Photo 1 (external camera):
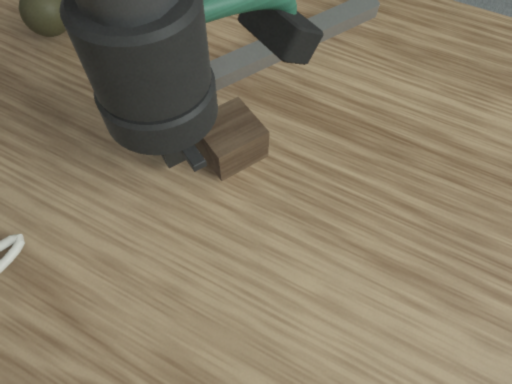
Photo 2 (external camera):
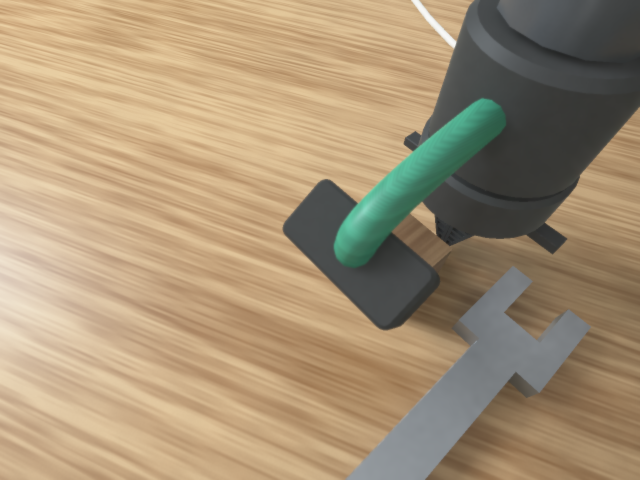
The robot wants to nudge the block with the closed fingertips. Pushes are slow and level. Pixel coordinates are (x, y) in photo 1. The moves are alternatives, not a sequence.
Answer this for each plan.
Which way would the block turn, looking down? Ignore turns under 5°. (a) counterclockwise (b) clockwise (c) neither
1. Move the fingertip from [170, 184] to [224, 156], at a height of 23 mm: a
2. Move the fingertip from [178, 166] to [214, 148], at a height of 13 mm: c
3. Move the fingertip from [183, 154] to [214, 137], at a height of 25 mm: c
